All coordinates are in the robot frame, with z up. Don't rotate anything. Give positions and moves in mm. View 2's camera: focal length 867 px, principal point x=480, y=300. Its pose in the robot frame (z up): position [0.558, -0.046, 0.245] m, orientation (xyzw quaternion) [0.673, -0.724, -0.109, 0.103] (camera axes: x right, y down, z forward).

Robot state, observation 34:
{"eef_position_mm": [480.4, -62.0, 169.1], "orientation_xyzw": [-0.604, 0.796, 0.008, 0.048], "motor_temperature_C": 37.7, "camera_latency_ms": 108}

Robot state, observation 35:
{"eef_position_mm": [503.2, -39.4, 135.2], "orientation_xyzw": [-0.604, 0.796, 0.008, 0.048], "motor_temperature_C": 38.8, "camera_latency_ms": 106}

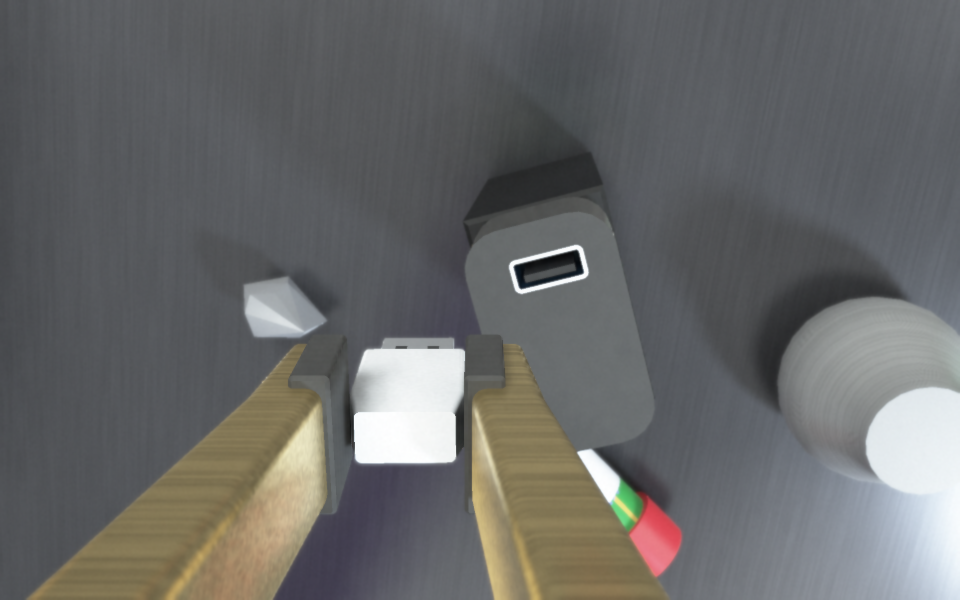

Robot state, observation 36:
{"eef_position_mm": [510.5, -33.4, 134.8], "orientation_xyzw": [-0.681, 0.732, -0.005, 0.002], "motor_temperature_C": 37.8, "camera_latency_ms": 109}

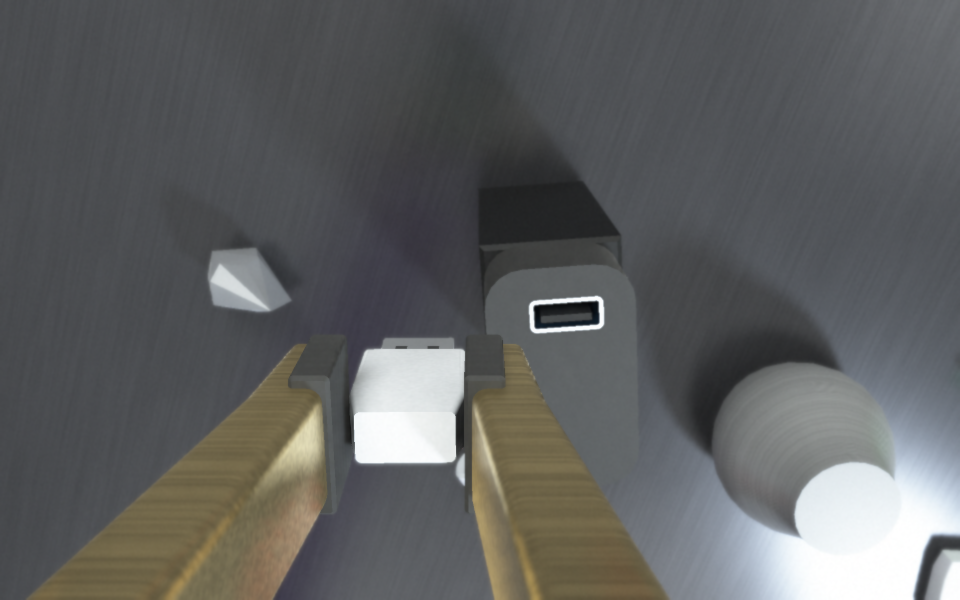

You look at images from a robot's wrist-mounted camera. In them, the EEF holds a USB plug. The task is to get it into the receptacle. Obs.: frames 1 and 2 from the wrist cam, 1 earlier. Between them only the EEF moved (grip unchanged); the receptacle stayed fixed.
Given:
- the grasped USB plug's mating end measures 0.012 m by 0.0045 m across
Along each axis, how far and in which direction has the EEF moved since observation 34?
[30.1, 28.6, -34.3]
